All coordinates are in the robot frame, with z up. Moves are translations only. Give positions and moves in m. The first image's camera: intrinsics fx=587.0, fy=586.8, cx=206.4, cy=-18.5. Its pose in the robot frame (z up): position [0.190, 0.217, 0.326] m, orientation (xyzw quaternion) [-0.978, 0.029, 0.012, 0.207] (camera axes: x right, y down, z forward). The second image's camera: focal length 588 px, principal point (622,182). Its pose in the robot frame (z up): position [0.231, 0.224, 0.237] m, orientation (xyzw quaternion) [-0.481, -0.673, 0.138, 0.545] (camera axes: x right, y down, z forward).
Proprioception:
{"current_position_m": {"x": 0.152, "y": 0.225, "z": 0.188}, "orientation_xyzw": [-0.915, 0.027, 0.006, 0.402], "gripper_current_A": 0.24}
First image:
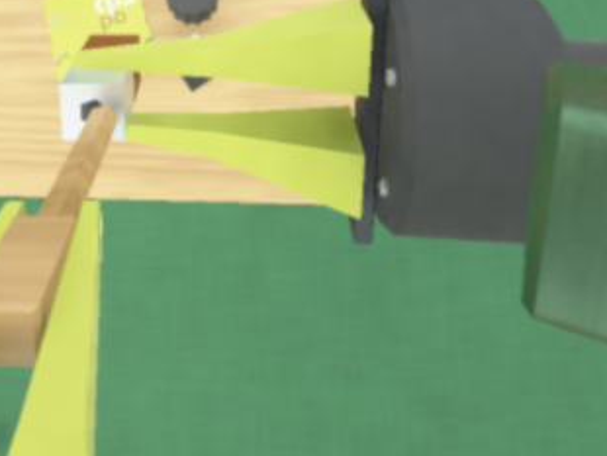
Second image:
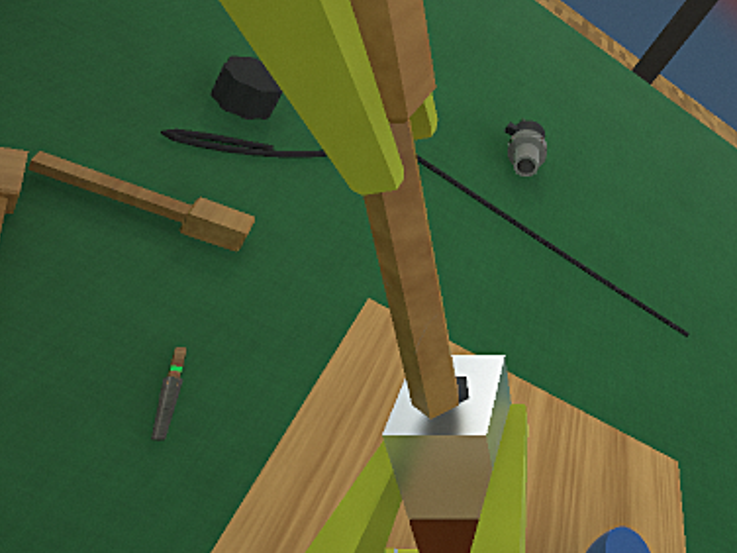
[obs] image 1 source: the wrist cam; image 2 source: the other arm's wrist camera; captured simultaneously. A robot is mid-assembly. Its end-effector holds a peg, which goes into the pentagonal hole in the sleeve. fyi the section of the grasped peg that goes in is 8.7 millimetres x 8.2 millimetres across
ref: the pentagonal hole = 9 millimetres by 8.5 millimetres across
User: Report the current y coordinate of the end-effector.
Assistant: 0.225 m

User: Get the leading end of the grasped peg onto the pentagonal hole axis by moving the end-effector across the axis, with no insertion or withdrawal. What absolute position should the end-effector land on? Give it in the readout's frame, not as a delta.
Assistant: {"x": 0.148, "y": 0.225, "z": 0.188}

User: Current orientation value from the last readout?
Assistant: [-0.915, 0.027, 0.006, 0.402]
